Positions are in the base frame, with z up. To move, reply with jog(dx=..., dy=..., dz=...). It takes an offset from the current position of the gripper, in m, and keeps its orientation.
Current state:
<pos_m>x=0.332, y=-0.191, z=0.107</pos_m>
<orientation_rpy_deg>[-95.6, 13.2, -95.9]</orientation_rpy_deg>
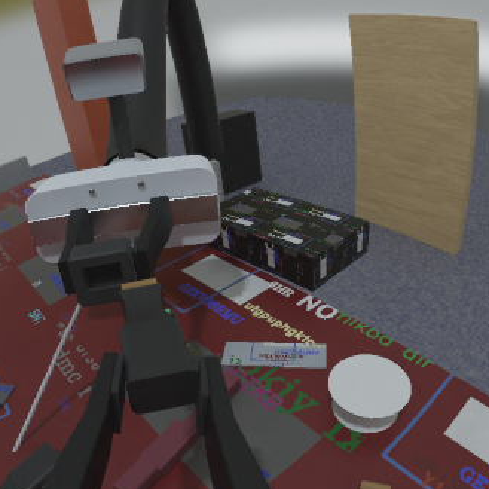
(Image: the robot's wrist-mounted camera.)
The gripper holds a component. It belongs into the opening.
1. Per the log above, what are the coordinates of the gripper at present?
x=0.332, y=-0.191, z=0.107
